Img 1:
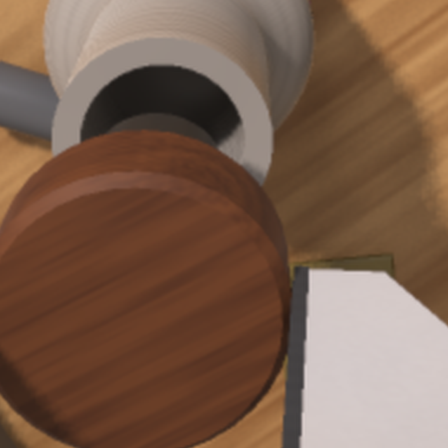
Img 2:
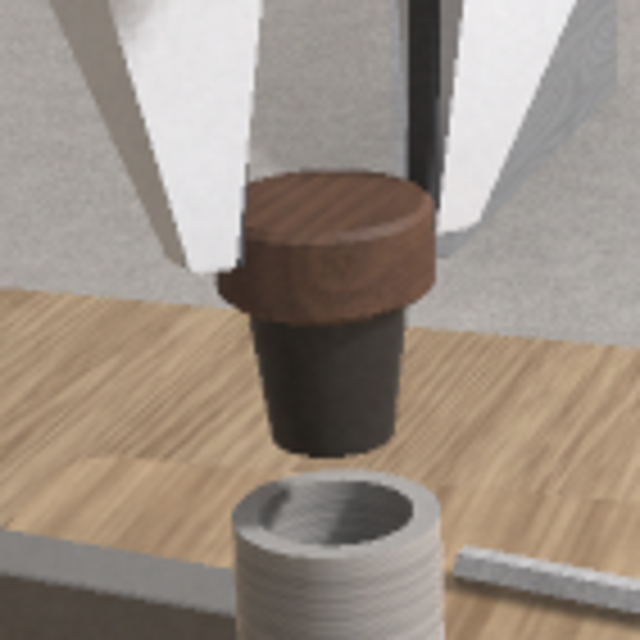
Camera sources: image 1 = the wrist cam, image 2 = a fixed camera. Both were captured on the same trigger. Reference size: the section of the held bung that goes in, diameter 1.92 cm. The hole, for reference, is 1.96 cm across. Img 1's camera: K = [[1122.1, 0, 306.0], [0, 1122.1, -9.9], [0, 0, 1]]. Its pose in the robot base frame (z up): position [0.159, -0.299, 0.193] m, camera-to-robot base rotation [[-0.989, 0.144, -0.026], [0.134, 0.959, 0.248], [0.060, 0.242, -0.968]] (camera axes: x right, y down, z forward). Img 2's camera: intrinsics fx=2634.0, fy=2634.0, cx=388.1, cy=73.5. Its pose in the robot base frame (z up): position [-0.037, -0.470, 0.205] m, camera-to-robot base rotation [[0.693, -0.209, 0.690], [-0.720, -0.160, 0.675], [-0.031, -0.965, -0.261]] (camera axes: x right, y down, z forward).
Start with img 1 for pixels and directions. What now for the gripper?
It's lined up and straight, so slide it straight in.
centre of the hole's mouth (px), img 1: [162, 142]
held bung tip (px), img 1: [156, 178]
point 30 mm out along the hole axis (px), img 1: [142, 263]
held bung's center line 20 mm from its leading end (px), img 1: [143, 265]
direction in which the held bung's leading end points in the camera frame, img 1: [-0.07, -0.24, 0.97]
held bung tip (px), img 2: [333, 433]
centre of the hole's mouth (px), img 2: [336, 512]
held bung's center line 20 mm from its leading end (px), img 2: [326, 281]
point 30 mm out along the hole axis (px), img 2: [327, 286]
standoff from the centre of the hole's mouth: 10.6 mm
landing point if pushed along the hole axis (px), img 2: [336, 512]
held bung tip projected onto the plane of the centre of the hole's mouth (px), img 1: [162, 142]
